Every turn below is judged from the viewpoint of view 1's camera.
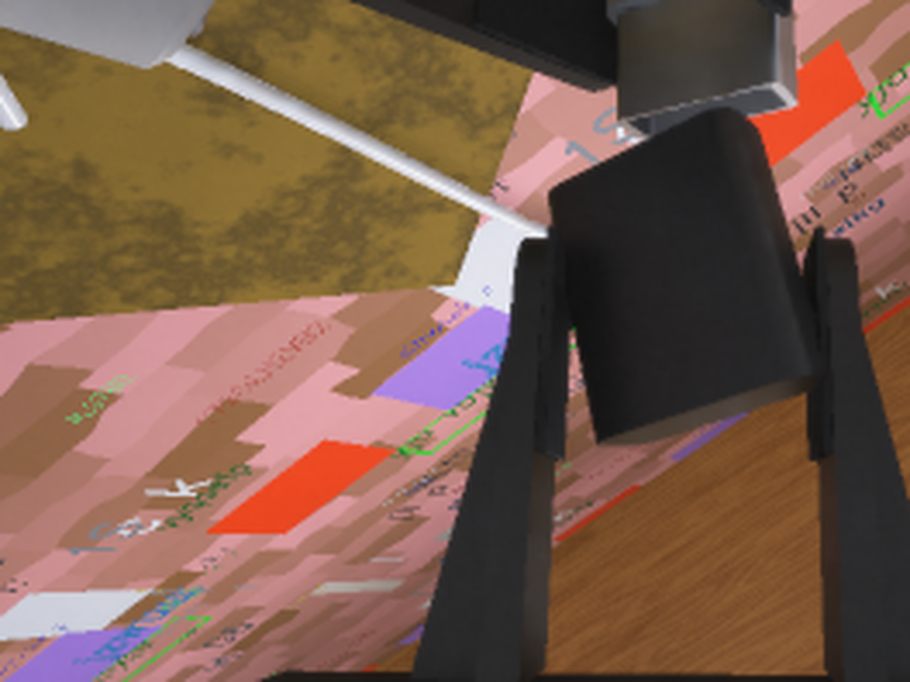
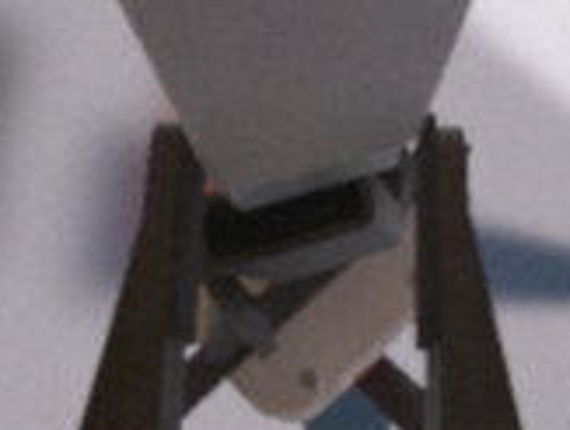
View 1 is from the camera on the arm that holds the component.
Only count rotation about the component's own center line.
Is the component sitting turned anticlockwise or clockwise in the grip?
Anticlockwise
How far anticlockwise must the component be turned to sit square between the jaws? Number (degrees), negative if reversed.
-28
